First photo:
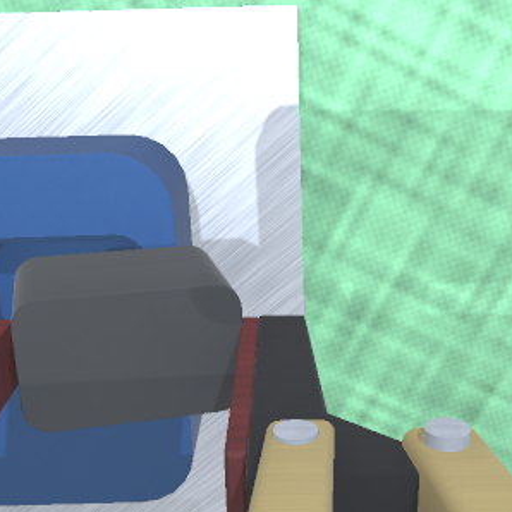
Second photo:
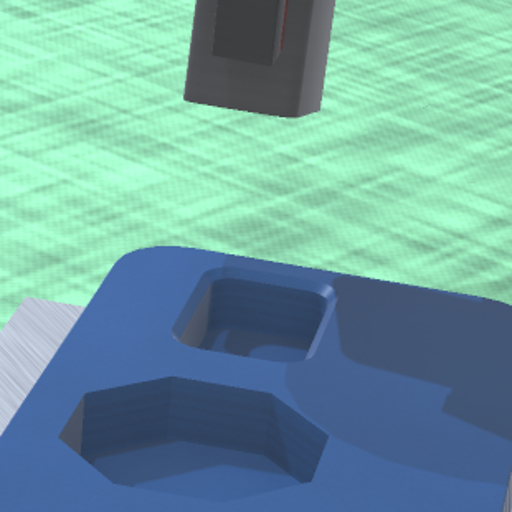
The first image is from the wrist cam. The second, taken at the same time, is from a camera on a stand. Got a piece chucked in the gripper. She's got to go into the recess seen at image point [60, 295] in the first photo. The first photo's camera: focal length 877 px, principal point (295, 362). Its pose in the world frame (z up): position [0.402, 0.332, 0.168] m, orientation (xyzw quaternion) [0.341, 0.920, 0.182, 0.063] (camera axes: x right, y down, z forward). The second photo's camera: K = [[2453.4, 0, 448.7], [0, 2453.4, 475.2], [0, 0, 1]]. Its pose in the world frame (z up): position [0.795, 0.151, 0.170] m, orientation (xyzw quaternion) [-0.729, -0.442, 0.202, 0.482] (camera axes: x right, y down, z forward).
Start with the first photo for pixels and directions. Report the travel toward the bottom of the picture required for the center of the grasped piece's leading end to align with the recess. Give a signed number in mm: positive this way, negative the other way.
7

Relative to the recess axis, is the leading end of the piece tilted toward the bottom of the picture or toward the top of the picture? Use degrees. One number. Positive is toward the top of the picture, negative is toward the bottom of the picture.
-1

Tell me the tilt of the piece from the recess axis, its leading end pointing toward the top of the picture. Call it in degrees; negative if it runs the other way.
-1

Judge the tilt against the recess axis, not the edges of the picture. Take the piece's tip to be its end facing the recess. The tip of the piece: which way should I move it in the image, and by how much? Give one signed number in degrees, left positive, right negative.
-15°

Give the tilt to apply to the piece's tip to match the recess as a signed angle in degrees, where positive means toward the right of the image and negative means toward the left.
+15°

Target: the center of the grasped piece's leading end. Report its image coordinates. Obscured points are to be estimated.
(119, 309)

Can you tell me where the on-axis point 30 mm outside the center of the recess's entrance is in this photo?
(17, 352)

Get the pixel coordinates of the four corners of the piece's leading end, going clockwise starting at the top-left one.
(11, 258), (211, 243), (216, 354), (26, 374)

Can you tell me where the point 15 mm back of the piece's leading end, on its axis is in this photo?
(127, 339)

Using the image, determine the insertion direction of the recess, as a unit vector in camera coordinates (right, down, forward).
[-0.01, -0.38, 0.93]

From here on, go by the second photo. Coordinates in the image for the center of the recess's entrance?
(257, 312)

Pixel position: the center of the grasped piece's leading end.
(253, 105)

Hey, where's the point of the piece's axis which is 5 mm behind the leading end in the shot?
(257, 75)

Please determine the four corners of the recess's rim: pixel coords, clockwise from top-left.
(216, 266), (333, 287), (301, 362), (174, 340)

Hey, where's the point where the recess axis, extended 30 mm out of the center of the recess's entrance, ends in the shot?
(274, 143)

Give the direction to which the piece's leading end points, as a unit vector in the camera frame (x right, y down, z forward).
[-0.15, 0.97, 0.21]

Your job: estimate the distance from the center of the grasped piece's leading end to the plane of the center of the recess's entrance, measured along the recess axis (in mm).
30 mm

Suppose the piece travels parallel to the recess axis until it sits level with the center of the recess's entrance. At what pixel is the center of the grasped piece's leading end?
(237, 267)

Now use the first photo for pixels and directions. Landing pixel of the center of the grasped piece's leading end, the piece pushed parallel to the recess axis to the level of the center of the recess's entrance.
(146, 259)
